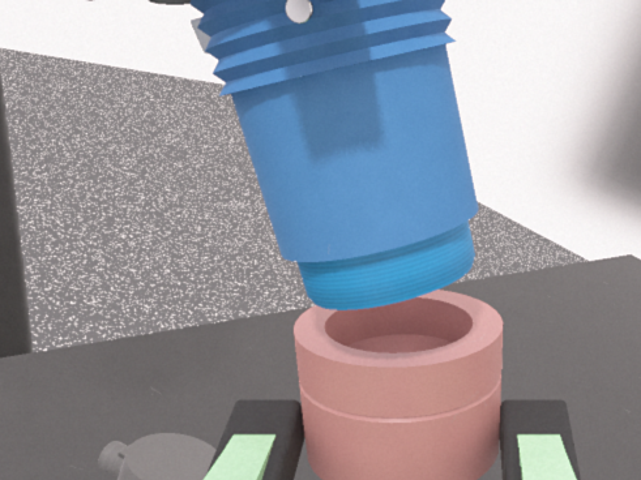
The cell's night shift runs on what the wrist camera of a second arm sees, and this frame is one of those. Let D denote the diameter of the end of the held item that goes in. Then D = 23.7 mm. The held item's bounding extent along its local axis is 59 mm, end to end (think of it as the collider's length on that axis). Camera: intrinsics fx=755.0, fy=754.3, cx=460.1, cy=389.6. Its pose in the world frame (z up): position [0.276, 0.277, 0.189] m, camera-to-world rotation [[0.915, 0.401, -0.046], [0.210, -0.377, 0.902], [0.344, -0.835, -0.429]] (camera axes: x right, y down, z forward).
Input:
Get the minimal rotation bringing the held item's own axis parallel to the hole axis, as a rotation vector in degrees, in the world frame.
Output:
[0, 12, 1]

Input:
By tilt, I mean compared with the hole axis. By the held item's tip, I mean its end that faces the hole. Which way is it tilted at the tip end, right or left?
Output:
right

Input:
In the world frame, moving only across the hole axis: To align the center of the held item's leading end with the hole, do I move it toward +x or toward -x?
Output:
-x

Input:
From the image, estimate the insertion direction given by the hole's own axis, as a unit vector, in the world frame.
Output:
[0.33, 0.08, -0.94]

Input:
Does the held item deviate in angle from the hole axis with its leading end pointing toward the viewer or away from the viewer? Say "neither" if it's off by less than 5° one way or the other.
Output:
neither

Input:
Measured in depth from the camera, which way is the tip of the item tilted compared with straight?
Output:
Toward the camera

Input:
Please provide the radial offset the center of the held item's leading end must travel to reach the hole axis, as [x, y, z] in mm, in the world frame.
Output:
[-3.6, 13.4, -0.2]

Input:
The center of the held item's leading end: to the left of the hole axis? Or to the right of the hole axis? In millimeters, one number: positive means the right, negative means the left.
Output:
-1

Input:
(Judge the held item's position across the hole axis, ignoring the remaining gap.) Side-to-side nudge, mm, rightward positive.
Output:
1 mm

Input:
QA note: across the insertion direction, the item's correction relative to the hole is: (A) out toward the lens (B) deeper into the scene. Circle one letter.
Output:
B

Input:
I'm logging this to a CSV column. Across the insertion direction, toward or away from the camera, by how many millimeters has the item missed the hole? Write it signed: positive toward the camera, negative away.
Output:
14
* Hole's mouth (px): (399, 322)
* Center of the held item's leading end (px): (392, 279)
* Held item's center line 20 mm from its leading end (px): (355, 131)
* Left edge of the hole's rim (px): (324, 324)
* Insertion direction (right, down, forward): [0.00, 0.89, 0.46]
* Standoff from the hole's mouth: 12 mm
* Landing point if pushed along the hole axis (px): (396, 358)
